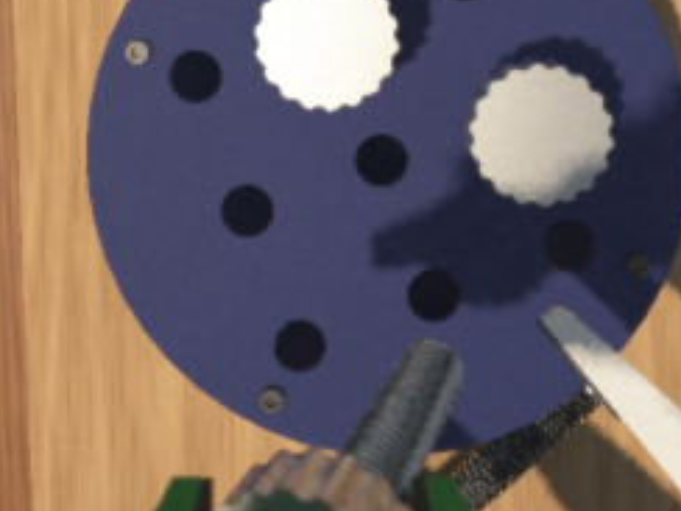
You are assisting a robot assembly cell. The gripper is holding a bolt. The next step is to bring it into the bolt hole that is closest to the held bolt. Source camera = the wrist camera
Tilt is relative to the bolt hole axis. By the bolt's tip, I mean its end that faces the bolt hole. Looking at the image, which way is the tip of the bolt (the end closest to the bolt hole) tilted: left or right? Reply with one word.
right

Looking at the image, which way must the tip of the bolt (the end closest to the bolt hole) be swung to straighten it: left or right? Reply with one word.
left

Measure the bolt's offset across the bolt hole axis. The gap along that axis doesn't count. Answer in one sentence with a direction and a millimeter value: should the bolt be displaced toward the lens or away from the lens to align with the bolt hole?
It should be displaced 4.9 mm away from the lens.

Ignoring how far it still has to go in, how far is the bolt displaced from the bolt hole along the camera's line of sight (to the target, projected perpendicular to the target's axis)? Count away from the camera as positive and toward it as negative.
-4.9 mm

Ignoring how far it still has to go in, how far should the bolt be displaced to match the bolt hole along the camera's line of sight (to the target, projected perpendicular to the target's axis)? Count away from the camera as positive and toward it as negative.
+4.9 mm

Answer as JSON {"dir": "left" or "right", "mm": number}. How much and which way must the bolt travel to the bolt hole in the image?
{"dir": "right", "mm": 3.3}

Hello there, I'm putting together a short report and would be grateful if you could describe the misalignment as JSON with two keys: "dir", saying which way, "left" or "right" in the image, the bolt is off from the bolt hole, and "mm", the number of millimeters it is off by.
{"dir": "left", "mm": 3.3}

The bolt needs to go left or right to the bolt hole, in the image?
Right

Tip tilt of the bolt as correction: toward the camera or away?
As correction, the tip should be tilted 4° toward the camera.
